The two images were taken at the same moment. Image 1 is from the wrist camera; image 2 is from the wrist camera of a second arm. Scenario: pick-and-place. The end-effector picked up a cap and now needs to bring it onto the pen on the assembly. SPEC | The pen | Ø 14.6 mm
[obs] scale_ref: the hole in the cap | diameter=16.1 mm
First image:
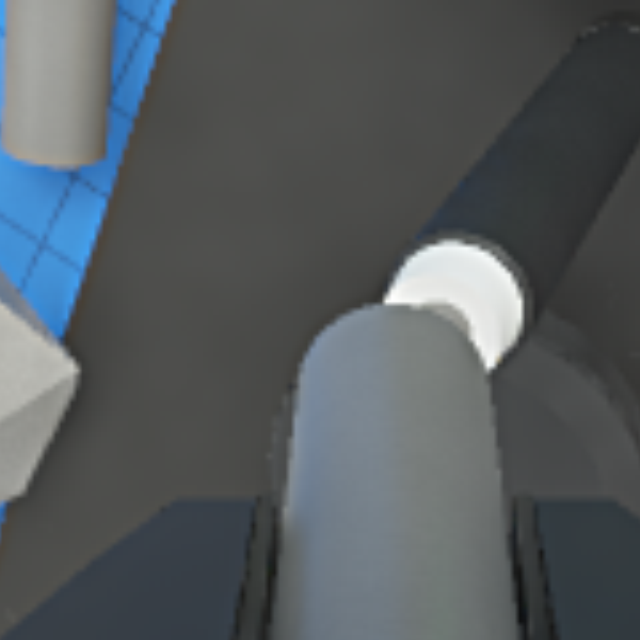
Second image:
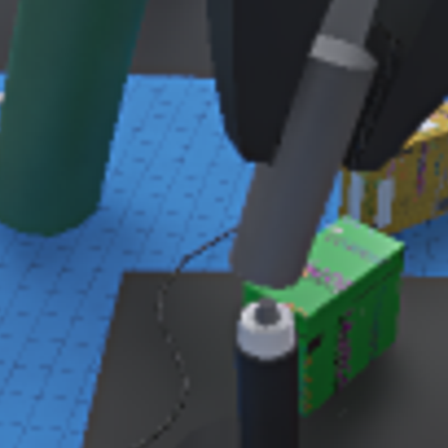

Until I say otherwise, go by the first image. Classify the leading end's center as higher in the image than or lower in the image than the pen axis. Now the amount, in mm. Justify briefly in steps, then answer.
Leading end at (393, 391), pen at (426, 351)
Gap along the axis ≈ 10.5 mm
Pushed straight on, it lands at (423, 348)
Its miss has a component of 2.5 px toward the top of the picture
Scale that way ≈ 8.9 px/mm
Offset = 2.5 / 8.9 = 0.3 mm
Answer: higher, 0.3 mm
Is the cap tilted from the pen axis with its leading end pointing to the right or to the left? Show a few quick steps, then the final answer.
Leading end at (393, 391)
30 mm back along its center line: (394, 549)
If it were straight, that would be at (287, 542)
The difference has a component of 102.7 px to the right
At about 11.72 px/mm, that's 102.7 / 11.72 = 8.8 mm
Its back end leans asin(8.8 / 30) = 17° that way, so its leading end points to the left
Answer: left
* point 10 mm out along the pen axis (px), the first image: (398, 391)
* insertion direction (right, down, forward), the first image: [0.29, -0.45, 0.84]
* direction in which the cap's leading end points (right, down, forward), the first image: [0.00, -0.47, 0.88]
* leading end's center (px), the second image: (264, 268)
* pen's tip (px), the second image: (266, 301)
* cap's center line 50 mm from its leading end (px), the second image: (325, 81)
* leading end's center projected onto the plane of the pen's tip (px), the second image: (265, 301)
